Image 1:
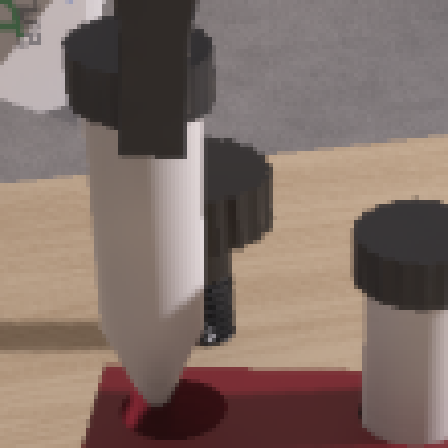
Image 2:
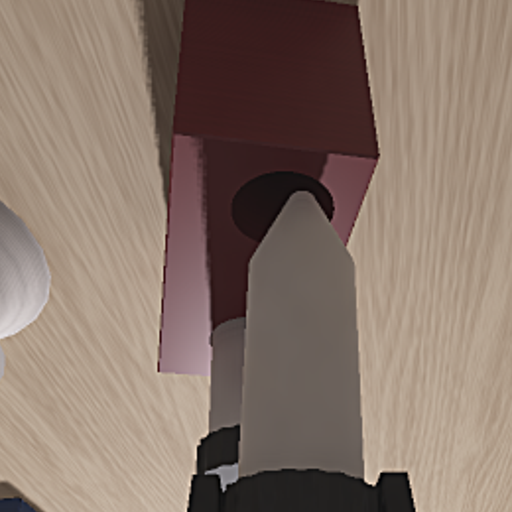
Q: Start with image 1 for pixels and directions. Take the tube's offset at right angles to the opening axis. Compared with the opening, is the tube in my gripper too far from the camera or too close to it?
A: It's too far from the camera.
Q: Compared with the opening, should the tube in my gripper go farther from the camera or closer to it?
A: It should go closer to the camera.
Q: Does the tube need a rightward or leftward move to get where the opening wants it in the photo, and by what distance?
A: Rightward, 3.3 mm
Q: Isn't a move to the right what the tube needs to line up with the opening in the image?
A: Yes
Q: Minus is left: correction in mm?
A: 3.3 mm
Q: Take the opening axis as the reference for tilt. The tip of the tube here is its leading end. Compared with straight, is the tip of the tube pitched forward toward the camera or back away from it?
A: The tip is pitched back away from the camera.
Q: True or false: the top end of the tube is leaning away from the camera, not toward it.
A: False
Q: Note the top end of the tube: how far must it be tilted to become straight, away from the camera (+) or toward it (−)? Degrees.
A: 2°
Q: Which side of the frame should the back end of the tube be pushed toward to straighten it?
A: Left
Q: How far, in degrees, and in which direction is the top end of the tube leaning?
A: 2° to the right
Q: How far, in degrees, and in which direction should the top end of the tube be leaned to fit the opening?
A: 2° to the left
